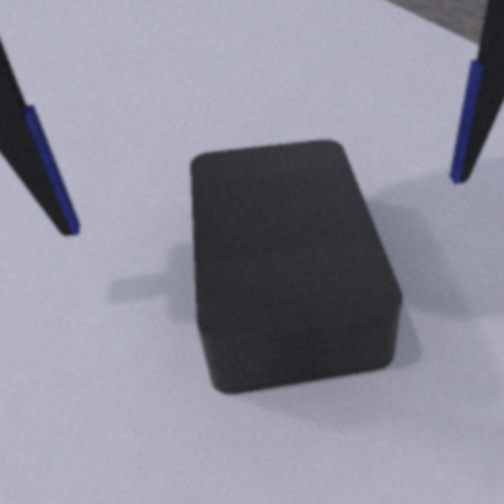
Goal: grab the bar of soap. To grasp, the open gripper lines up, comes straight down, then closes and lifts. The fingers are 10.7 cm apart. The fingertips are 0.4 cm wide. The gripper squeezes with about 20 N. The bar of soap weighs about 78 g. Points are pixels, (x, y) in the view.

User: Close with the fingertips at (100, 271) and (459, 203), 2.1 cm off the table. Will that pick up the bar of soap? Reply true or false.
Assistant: true
